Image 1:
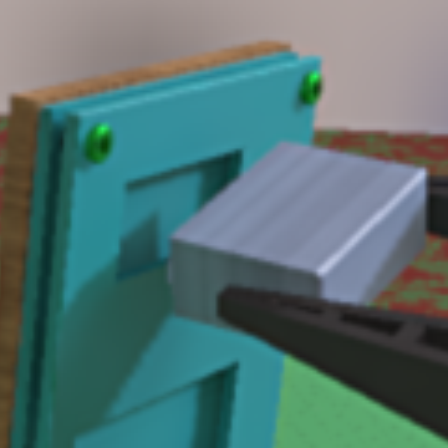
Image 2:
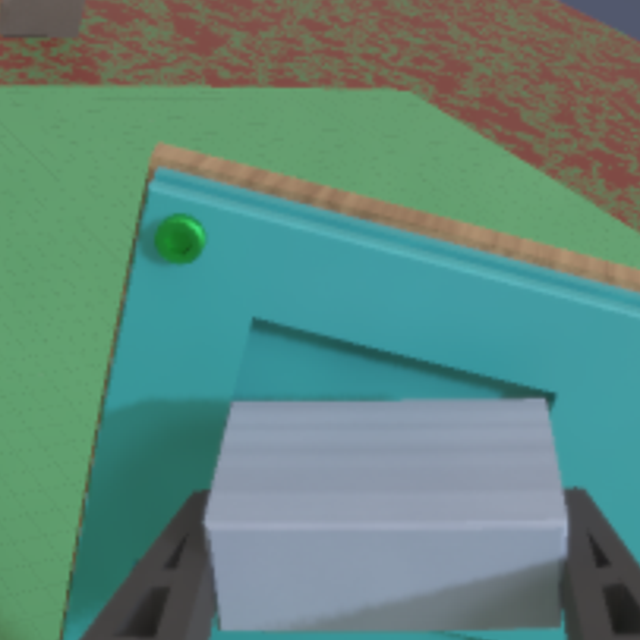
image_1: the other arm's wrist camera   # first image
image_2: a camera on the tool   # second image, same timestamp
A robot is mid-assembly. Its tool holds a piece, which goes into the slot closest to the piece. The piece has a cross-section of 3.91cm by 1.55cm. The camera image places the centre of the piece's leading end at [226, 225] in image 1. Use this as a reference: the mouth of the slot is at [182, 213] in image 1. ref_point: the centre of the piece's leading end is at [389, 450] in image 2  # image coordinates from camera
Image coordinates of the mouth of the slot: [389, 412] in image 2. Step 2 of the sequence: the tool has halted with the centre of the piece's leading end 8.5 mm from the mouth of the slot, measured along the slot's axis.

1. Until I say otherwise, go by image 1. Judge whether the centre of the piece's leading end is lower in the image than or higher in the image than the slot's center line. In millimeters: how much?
0.4 mm lower

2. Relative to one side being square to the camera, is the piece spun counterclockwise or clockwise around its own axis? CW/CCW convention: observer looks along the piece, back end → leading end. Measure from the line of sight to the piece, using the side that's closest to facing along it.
Counterclockwise

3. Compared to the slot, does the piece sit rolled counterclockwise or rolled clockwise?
Counterclockwise

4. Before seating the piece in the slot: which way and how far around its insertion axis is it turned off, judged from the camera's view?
counterclockwise 17°

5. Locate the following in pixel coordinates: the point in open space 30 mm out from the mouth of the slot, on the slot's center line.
[341, 250]

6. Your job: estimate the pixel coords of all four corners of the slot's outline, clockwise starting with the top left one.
[125, 182], [243, 147], [233, 240], [115, 283]

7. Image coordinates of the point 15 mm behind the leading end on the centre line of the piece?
[306, 244]

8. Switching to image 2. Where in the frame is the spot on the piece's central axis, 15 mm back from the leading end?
[388, 518]

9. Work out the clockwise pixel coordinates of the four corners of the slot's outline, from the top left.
[252, 316], [558, 393], [515, 500], [223, 430]

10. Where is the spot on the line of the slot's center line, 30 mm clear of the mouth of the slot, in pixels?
[385, 546]

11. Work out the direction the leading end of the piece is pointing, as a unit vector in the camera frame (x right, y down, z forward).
[-0.01, -0.41, 0.91]

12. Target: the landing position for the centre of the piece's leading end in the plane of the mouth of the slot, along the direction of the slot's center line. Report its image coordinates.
[390, 416]

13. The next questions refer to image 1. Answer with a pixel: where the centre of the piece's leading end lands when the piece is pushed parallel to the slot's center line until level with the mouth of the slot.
[182, 215]

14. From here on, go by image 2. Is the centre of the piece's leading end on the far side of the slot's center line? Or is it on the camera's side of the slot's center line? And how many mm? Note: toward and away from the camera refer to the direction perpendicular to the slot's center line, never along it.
0.6 mm to the far side
